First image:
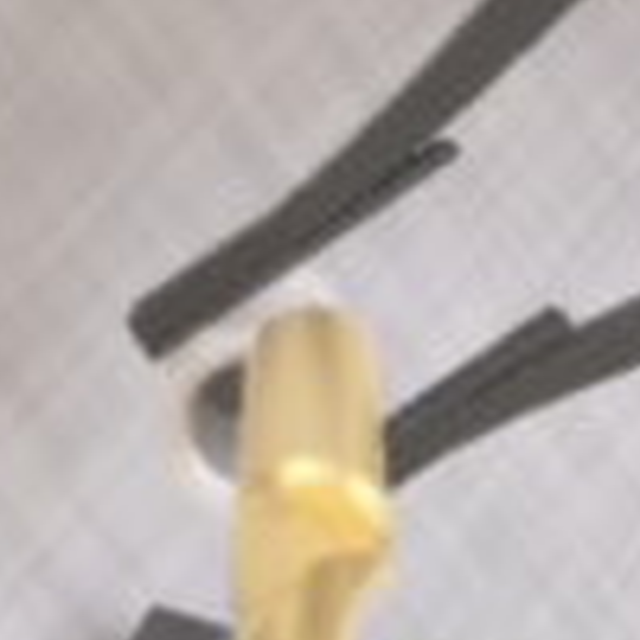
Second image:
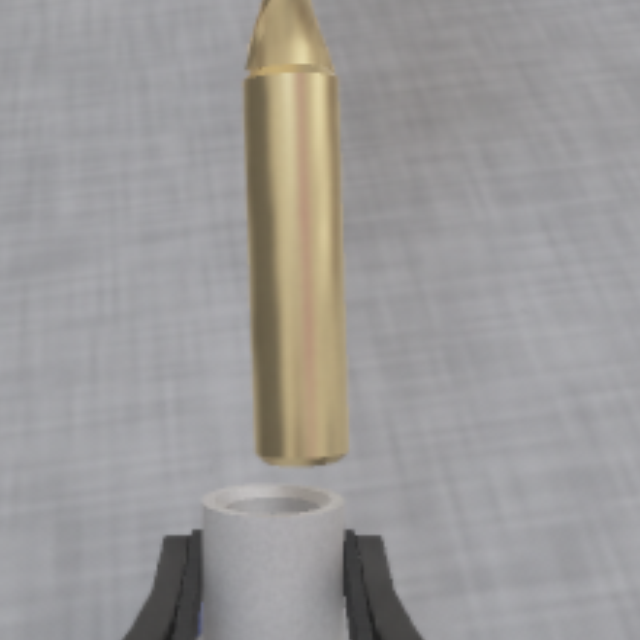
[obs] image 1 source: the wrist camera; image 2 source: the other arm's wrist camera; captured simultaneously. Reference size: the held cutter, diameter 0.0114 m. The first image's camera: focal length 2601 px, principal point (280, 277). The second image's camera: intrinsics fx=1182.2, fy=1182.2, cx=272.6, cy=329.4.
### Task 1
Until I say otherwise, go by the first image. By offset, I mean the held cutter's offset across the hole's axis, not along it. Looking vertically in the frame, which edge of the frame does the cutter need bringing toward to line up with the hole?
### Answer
The bottom edge

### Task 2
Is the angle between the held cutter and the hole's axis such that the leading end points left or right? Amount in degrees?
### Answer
right, 1°

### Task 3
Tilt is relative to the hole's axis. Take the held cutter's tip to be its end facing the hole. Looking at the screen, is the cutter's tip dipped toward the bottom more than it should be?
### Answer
No

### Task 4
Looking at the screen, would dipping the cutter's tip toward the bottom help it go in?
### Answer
Yes
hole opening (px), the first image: (255, 425)
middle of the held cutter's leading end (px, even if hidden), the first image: (310, 363)
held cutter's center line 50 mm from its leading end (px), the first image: (309, 560)
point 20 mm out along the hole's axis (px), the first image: (254, 484)
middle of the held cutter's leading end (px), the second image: (302, 460)
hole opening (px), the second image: (273, 499)
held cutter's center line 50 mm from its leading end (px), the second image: (289, 35)
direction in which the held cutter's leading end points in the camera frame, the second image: [0.03, 1.00, 0.05]
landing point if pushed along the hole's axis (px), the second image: (302, 515)
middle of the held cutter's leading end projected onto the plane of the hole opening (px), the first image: (309, 346)
